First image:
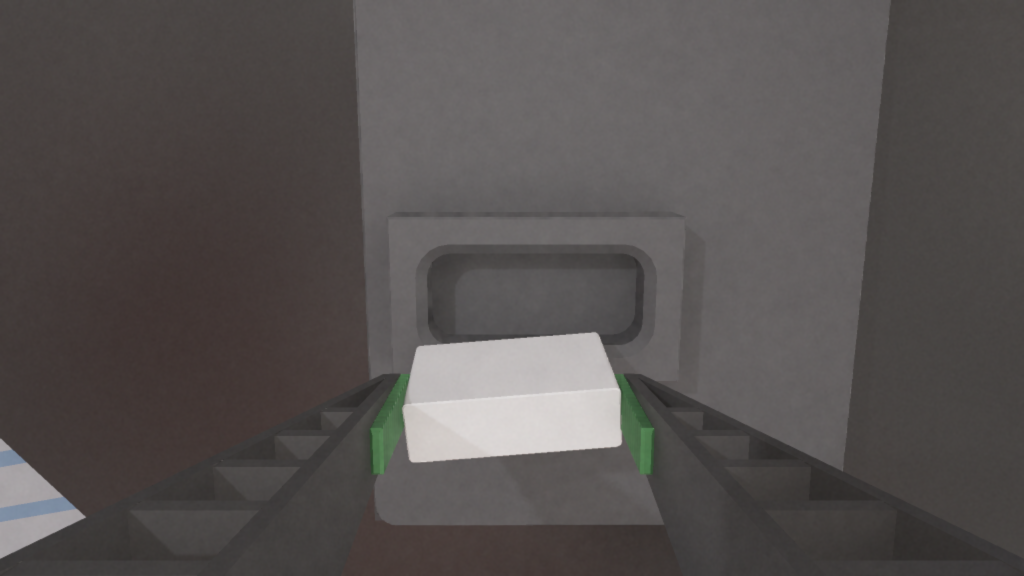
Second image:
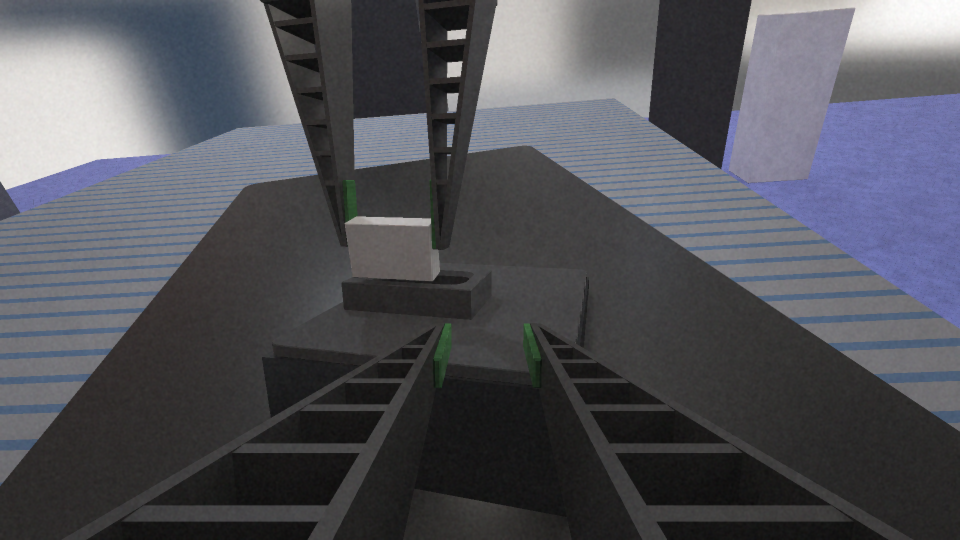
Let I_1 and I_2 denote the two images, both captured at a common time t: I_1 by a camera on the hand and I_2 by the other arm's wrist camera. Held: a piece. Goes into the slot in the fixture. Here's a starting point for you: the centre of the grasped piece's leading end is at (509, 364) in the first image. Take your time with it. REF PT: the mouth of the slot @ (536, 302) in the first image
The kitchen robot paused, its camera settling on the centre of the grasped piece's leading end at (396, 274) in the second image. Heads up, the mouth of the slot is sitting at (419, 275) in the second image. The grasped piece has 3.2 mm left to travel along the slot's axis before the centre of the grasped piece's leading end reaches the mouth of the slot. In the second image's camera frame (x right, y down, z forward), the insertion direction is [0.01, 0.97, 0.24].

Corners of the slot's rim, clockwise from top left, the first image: (425, 255), (647, 255), (643, 348), (427, 348)
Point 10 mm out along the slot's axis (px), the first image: (538, 314)
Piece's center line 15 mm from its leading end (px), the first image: (512, 402)
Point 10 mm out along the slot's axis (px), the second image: (418, 253)
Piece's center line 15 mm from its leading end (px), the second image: (392, 239)
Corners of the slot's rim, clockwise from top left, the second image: (365, 278), (385, 268), (471, 272), (458, 283)
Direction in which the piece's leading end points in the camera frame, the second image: [0.02, 0.93, 0.37]
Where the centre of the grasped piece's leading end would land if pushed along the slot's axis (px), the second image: (397, 281)
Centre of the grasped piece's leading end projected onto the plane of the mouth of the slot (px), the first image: (509, 359)

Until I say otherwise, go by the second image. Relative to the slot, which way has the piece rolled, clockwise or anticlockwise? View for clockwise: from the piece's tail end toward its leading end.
Anticlockwise

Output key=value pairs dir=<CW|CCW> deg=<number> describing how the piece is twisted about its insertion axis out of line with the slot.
dir=CCW deg=4

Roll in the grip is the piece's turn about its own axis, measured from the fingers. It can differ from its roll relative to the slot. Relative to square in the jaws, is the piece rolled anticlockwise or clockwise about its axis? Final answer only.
Anticlockwise

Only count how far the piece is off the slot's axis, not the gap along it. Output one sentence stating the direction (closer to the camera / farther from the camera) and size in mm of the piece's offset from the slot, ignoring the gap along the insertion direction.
The piece is 8.1 mm closer to the camera.

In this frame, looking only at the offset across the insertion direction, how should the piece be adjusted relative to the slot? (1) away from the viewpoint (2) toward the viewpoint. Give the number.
1

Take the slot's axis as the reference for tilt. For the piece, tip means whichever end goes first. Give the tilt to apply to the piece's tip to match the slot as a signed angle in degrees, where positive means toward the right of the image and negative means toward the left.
-2°

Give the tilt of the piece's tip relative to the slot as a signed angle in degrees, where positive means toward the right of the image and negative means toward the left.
+2°

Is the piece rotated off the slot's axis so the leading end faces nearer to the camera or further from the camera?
Further

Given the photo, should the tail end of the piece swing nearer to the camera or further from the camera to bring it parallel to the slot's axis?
Further

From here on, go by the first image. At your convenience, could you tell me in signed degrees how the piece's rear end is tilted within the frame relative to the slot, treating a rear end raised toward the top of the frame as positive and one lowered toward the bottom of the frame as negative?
-8°

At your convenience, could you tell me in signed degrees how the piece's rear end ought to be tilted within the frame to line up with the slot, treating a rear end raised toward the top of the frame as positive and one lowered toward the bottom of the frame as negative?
+8°

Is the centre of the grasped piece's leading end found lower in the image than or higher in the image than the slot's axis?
Lower

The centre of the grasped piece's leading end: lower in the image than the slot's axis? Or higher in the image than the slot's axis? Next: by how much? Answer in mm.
11.4 mm lower
